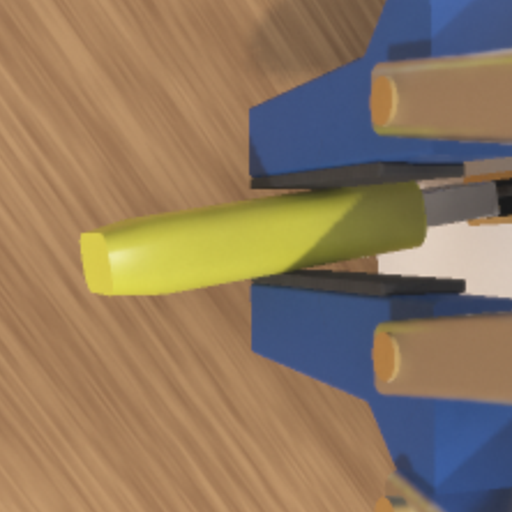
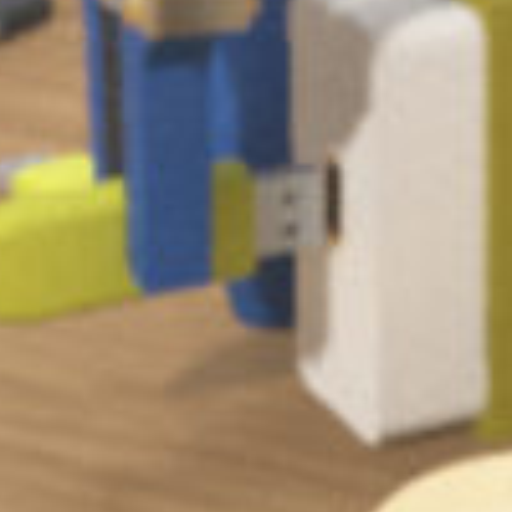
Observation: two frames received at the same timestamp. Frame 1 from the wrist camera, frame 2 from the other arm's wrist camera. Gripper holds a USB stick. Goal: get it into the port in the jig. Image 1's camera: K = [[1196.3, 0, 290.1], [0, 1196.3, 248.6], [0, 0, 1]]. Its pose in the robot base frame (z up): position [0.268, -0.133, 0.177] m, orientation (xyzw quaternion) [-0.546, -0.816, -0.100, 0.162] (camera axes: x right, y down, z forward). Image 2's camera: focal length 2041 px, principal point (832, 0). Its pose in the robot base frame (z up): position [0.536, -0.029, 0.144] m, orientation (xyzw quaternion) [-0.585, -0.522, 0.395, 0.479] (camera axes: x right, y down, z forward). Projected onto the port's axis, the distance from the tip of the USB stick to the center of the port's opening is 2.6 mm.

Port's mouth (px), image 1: (491, 198)
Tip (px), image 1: (474, 198)
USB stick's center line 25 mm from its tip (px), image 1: (303, 228)
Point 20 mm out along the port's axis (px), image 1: (356, 209)
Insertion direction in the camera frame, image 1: [0.92, -0.08, 0.37]
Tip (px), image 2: (318, 202)
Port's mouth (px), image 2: (334, 200)
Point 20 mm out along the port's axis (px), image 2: (207, 221)
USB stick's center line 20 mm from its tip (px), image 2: (193, 227)
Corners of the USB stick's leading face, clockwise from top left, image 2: (311, 161), (324, 169), (325, 243), (311, 234)
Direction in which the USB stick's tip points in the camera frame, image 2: [0.76, -0.12, 0.63]
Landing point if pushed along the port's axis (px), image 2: (334, 199)
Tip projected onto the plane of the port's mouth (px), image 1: (491, 197)
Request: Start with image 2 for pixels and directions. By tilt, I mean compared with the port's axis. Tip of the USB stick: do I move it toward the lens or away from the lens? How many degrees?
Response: Toward the lens, 4°
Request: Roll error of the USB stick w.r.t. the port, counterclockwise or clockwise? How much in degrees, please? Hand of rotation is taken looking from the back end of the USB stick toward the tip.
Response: 1 degree clockwise
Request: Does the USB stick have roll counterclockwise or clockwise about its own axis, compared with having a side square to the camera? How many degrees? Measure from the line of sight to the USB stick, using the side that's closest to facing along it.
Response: Unclear from this view: probably between 35 degrees clockwise and 4 degrees clockwise. I'd look again from closer, or from another side.
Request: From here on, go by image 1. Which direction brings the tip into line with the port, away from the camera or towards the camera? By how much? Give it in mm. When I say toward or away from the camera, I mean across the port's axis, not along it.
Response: 0.0 mm
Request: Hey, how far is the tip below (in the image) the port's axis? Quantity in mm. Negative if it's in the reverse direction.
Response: -0.2
